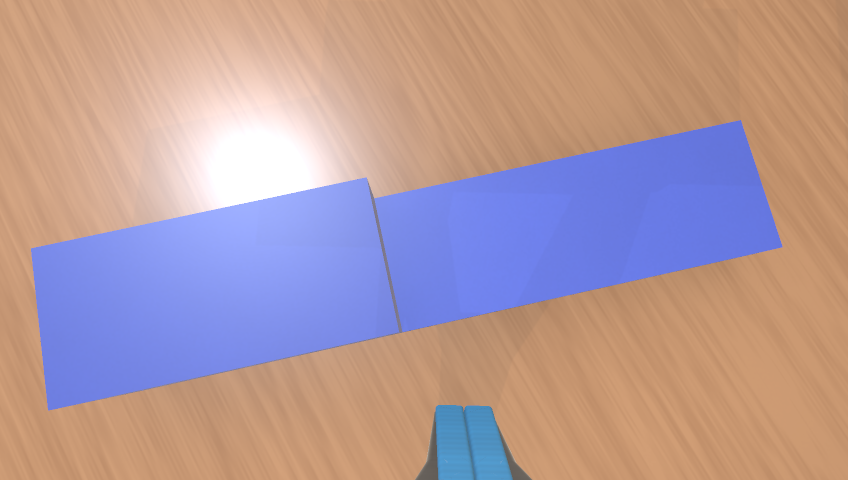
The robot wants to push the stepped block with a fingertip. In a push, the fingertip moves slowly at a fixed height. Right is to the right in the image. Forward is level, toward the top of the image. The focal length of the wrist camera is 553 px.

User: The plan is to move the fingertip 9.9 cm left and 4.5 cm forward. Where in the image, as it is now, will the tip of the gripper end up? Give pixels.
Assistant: (57, 253)

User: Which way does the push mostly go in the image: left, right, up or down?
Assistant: left

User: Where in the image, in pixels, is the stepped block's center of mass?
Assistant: (377, 268)

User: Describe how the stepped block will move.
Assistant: It slides, and turns clockwise by about 20° (seen from above).
